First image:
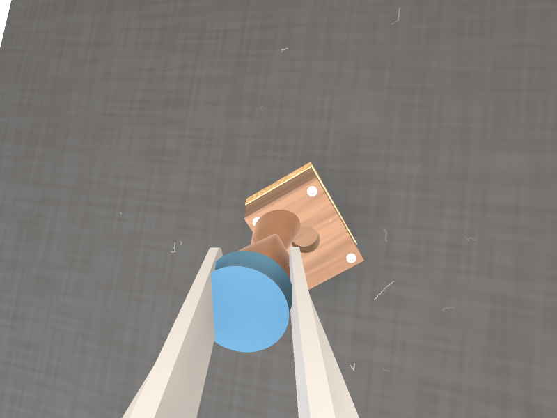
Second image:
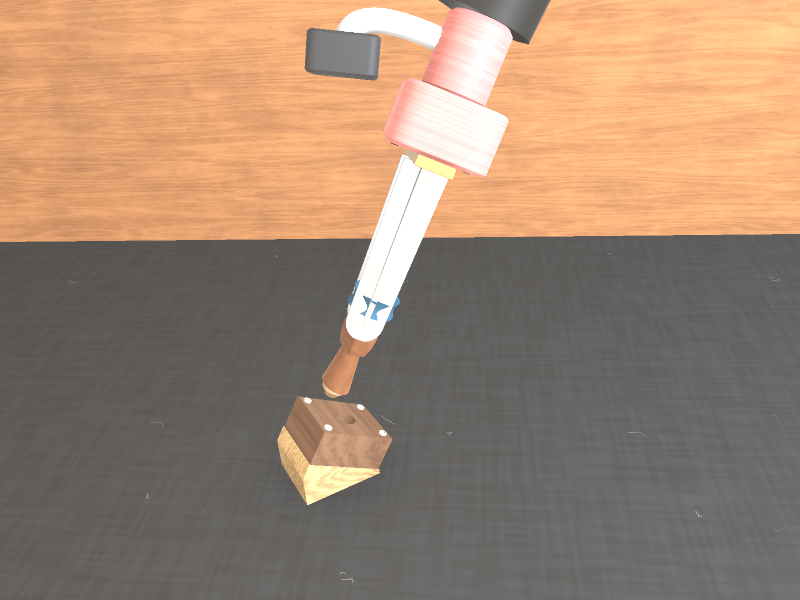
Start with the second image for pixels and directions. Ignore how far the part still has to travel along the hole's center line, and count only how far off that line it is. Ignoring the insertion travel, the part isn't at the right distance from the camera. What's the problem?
It's too close to the camera.
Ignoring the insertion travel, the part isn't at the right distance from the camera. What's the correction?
Move it farther from the camera.
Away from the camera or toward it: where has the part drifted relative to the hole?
Toward it
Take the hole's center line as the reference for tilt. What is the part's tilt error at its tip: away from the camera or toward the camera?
The tip is off by 10° away from the camera.
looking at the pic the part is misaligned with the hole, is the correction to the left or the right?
to the right
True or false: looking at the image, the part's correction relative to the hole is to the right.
True
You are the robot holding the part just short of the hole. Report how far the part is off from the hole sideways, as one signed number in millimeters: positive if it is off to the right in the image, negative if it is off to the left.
-15 mm
